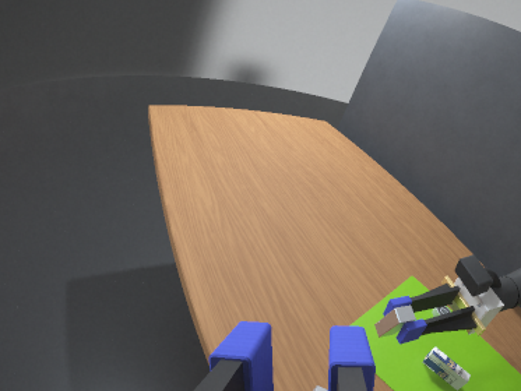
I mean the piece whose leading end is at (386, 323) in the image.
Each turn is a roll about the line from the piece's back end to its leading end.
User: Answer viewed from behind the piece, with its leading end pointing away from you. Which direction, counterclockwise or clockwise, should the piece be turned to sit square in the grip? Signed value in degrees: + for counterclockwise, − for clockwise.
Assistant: -16

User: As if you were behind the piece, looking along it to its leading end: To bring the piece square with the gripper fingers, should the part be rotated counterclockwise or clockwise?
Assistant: Clockwise

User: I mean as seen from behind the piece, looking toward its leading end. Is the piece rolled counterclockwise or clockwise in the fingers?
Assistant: Counterclockwise

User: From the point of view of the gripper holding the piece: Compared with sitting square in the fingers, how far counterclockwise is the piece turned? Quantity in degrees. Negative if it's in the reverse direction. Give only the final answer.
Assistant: +16
